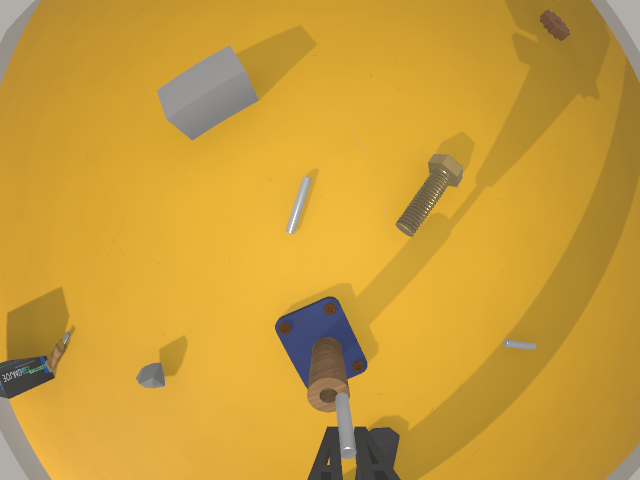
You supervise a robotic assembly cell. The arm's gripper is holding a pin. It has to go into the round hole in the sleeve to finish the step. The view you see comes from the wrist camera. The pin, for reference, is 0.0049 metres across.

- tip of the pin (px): (341, 397)
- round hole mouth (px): (328, 395)
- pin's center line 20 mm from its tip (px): (345, 430)
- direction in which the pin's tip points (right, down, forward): [0.02, 0.01, 1.00]
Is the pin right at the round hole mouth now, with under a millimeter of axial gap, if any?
yes
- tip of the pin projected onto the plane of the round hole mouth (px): (341, 397)
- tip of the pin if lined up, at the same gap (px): (328, 395)
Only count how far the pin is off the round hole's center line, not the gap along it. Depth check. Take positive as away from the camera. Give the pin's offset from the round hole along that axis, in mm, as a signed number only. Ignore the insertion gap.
+1
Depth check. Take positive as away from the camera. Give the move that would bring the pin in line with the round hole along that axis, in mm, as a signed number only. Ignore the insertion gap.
-1
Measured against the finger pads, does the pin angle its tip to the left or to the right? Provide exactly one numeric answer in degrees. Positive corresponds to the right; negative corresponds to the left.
0
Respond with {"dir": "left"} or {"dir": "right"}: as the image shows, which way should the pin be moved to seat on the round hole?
{"dir": "left"}
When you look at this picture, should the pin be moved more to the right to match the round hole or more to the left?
left
